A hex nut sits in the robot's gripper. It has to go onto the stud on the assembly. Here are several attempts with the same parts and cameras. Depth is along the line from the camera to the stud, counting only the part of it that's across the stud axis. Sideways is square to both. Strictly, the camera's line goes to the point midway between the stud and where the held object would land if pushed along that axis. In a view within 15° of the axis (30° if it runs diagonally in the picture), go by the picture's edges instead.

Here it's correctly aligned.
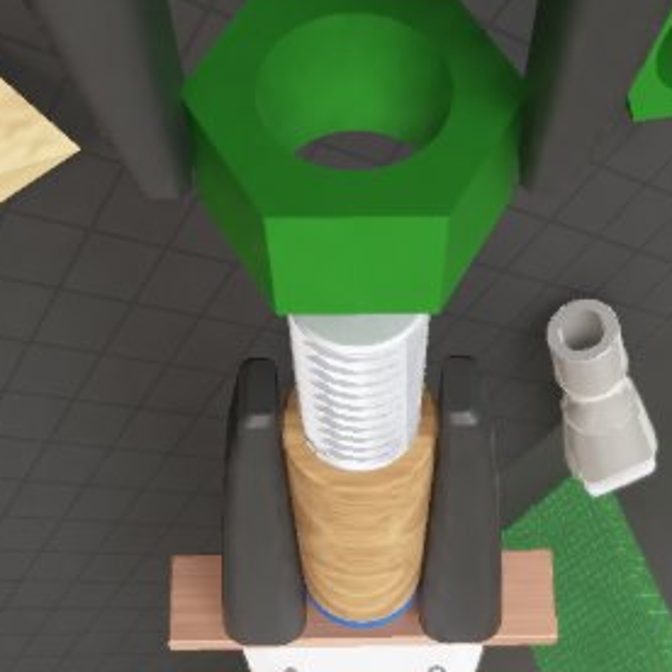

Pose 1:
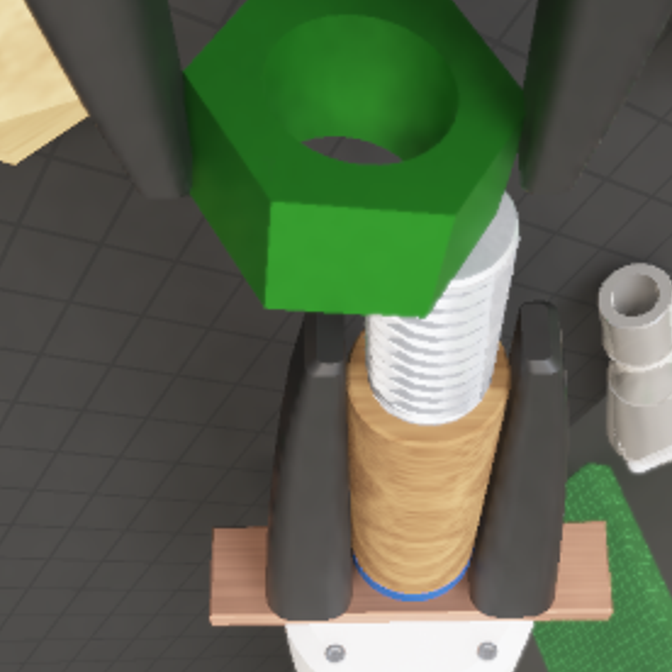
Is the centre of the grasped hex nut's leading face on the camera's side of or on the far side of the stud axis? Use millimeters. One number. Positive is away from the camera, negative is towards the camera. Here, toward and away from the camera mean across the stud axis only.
-3
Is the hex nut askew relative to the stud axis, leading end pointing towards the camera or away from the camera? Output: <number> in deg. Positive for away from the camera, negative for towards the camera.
-3
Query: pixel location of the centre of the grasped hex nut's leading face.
(344, 203)
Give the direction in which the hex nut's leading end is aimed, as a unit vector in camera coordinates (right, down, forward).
[-0.13, 0.36, 0.92]

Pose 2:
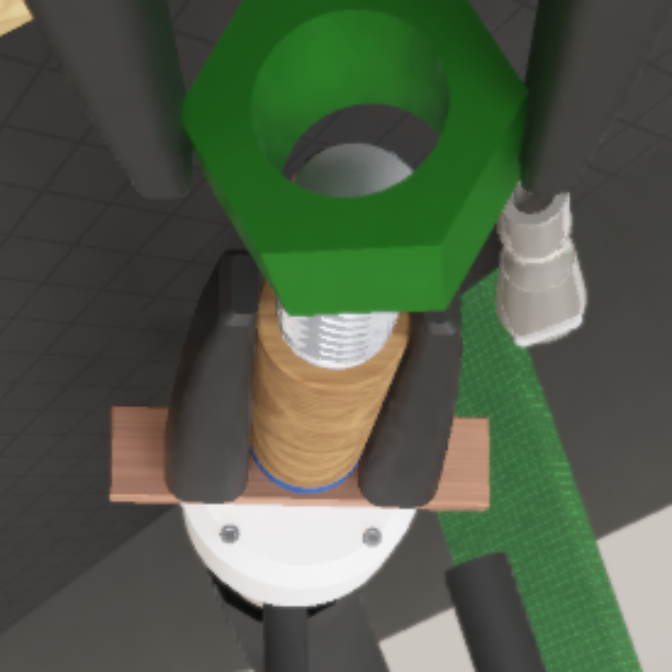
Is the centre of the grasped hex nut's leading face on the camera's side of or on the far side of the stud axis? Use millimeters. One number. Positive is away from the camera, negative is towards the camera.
-6
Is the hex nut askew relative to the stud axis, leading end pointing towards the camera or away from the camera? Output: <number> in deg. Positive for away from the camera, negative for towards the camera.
3
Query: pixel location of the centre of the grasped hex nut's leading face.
(366, 185)
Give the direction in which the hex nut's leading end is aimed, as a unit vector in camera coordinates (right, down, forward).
[0.10, 0.11, 0.99]

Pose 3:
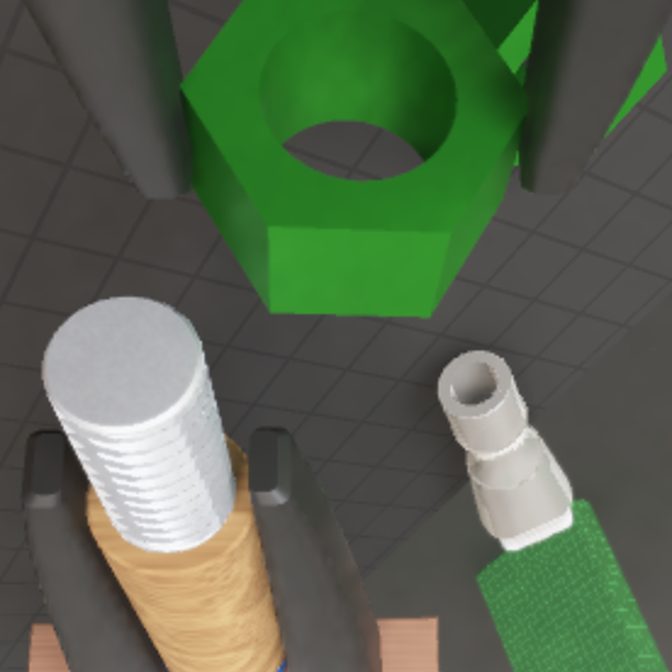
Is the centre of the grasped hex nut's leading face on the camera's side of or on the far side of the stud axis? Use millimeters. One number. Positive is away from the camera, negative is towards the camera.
13
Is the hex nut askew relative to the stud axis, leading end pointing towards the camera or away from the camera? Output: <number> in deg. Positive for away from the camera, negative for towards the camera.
6
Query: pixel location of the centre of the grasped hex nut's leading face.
(349, 195)
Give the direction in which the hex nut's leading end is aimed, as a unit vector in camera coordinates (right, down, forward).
[-0.08, 0.24, 0.97]

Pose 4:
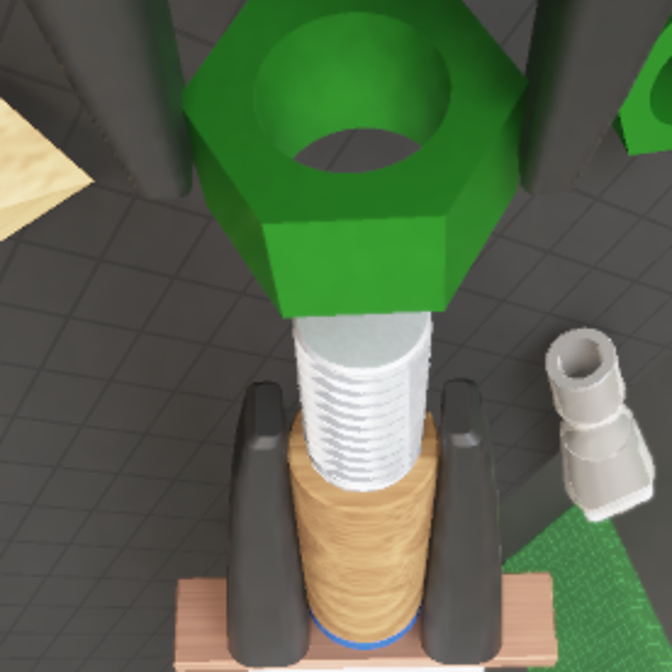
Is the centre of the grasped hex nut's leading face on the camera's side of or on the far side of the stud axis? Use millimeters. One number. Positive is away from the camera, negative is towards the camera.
0
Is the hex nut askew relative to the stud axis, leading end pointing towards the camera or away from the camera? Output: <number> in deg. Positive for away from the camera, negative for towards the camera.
3
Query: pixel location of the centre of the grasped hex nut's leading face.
(361, 199)
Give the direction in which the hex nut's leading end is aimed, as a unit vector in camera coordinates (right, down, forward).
[0.05, 0.30, 0.95]

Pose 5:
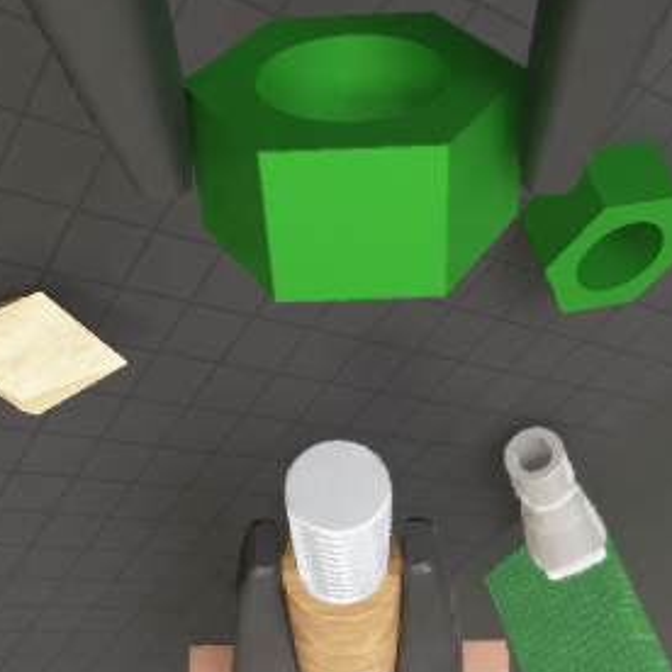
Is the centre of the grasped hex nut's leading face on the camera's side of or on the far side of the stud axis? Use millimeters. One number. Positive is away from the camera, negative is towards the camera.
-3
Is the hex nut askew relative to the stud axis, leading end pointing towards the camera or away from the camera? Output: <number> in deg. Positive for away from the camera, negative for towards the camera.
-21
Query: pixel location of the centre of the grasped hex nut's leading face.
(359, 223)
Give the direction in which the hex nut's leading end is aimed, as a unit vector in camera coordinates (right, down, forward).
[0.04, 0.64, 0.76]

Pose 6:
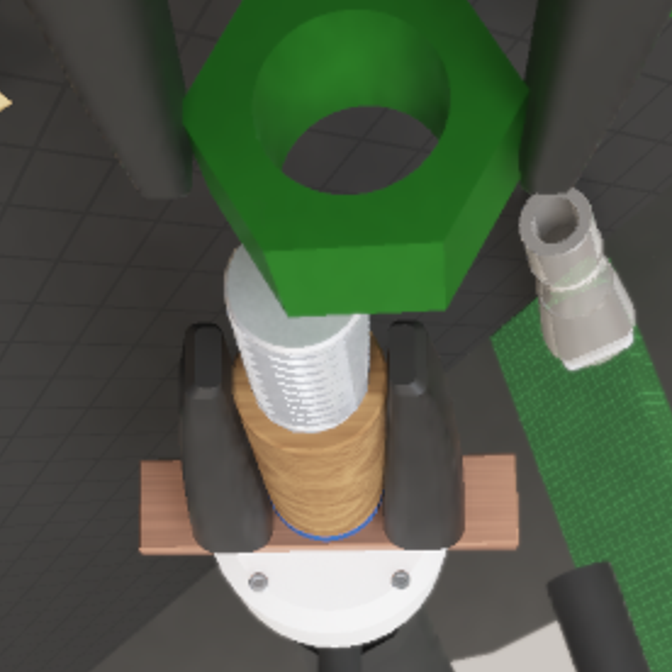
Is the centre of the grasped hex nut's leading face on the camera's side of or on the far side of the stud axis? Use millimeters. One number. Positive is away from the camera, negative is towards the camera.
4
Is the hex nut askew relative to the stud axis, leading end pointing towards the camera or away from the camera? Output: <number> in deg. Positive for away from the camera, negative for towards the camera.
-1
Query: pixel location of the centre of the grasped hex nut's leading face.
(364, 186)
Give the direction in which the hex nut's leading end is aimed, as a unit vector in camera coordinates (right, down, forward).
[0.08, 0.13, 0.99]

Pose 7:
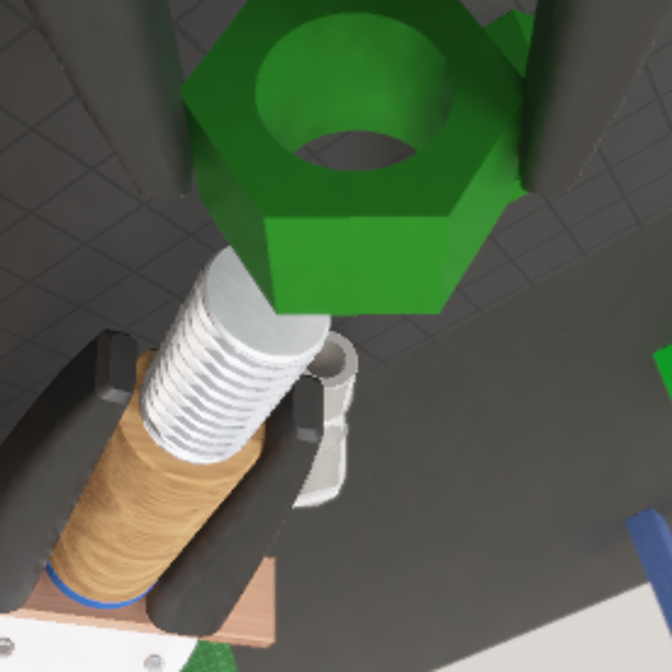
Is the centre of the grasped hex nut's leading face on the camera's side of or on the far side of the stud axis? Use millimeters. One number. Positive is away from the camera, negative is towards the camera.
-2
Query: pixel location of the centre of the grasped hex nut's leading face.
(356, 200)
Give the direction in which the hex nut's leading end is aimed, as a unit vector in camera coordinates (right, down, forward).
[0.00, 0.32, 0.95]
